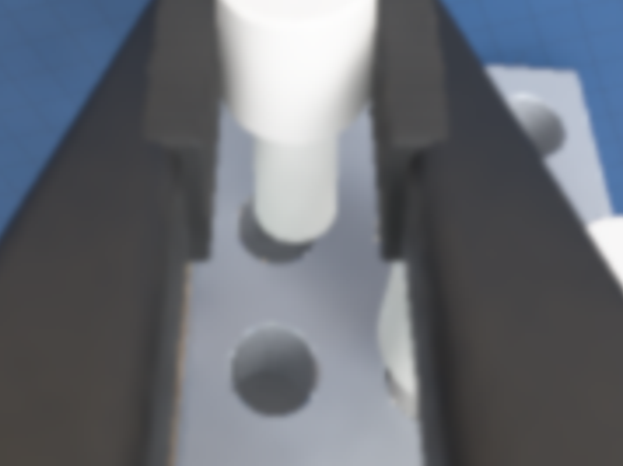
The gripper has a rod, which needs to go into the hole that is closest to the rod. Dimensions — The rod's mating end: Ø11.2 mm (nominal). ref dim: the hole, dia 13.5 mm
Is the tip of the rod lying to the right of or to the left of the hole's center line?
Left
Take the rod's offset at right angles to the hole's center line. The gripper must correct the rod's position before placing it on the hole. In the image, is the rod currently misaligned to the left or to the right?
To the left
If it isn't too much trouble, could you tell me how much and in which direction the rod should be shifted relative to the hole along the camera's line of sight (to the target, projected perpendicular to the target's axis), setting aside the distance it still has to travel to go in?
4.7 mm toward the camera
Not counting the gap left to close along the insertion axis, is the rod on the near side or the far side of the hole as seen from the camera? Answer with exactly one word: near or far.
far
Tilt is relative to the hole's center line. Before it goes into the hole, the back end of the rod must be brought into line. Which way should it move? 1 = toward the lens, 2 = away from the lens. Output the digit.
1
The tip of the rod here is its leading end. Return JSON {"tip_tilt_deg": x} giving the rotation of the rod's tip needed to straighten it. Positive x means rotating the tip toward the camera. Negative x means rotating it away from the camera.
{"tip_tilt_deg": -3}
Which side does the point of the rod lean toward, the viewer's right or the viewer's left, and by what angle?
The viewer's right, 6°
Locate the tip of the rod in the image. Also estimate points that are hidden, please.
(295, 211)
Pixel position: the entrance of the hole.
(274, 368)
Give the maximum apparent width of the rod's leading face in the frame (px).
60
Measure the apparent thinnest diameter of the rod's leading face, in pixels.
52
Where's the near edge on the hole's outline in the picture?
(266, 414)
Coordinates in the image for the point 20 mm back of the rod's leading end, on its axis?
(295, 113)
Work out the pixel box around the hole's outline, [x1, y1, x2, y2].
[230, 325, 317, 414]
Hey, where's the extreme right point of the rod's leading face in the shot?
(325, 215)
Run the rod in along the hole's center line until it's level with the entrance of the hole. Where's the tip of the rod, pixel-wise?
(274, 337)
